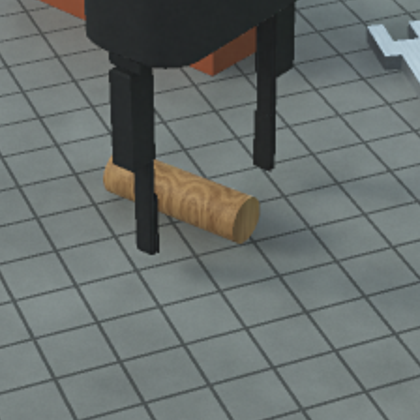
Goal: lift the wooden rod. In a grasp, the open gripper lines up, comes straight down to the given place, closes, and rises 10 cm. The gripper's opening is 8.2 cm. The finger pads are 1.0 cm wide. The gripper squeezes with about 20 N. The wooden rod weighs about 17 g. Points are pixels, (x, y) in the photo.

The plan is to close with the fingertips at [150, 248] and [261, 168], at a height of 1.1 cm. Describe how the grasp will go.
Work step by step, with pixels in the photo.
Way in: clear.
The fingers overlap it by 1.2 cm from their tips.
Width at the pads: 2.2 cm
Once gripped, the pads press on it head-on.
Weight: about 17 g
Center of mass: [180, 194], 1.6 cm horizontally from the middle of where it's gripped
The pads can hold that.
Answer: It's held firmly, and lifts cleanly.
